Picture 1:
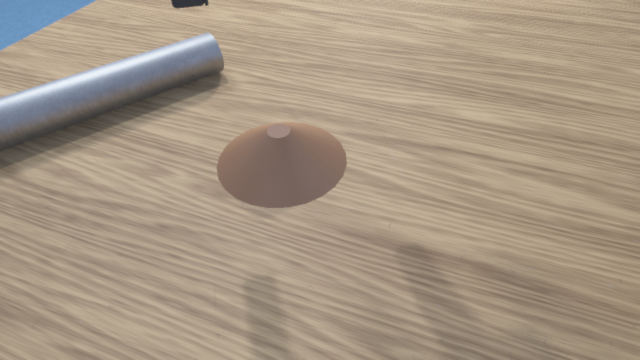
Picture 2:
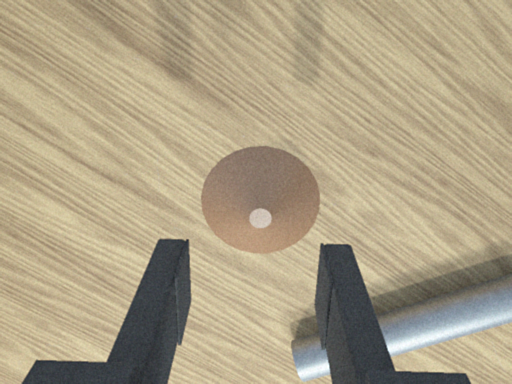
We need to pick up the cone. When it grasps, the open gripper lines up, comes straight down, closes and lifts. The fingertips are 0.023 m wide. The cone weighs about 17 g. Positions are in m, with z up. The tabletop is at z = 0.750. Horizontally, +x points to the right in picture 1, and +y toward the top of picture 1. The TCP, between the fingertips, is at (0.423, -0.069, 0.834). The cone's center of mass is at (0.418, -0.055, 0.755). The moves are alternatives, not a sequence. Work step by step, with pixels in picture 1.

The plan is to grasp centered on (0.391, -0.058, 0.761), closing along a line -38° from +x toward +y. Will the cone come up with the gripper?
Open fingertips: (190, 130) and (252, 164)
Their height above the table: 0.011 m
Way in: a finger hits the cone at (270, 142).
Answer: No

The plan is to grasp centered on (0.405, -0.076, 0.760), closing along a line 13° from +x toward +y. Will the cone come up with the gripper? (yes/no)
Open fingertips: (197, 185) and (294, 168)
Their height above the table: 0.010 m
Way in: a finger hits the cone at (289, 140).
Answer: no
